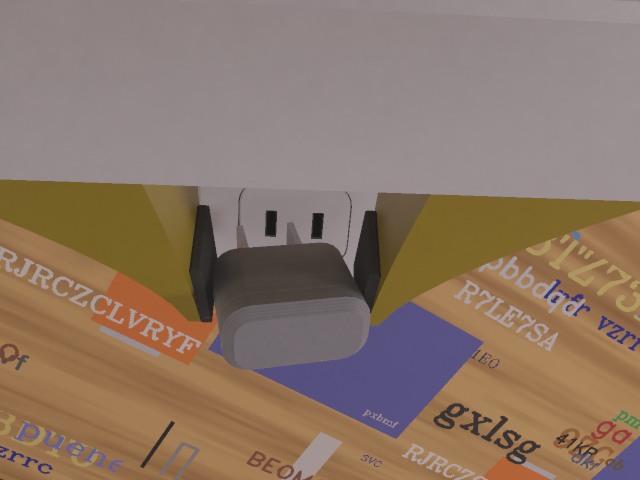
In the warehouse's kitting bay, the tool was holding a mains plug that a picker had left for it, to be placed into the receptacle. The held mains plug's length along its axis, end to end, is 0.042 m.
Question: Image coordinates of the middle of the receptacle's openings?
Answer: (294, 224)
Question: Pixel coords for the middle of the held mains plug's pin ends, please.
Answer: (264, 234)
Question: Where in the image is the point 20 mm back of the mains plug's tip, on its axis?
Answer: (279, 277)
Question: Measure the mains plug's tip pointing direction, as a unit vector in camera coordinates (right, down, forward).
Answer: [-0.24, -0.50, 0.84]
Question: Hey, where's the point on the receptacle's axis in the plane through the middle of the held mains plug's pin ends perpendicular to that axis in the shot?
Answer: (294, 245)
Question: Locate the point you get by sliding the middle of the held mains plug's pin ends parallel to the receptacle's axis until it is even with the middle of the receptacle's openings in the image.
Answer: (266, 214)
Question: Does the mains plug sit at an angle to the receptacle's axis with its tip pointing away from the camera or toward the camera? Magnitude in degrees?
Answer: 3° toward
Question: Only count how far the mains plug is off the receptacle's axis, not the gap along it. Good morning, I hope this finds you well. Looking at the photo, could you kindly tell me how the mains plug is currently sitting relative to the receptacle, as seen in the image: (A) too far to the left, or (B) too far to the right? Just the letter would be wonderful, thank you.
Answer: A
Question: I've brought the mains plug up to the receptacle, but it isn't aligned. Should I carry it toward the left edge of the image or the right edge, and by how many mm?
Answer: The right edge, 7.6 mm
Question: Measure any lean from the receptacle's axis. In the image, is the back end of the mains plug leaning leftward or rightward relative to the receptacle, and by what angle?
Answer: Rightward, 12°
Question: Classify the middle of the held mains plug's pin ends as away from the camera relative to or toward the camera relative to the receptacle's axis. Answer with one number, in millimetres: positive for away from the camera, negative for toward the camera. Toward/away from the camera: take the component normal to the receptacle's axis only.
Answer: -2.7
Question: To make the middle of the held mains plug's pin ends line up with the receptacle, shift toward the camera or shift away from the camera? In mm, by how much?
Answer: 2.7 mm away
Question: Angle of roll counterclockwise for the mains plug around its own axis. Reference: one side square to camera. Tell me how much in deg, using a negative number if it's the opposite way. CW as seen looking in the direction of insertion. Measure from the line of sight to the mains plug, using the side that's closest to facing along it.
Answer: -17
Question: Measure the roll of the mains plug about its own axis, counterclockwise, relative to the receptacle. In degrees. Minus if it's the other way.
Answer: 1
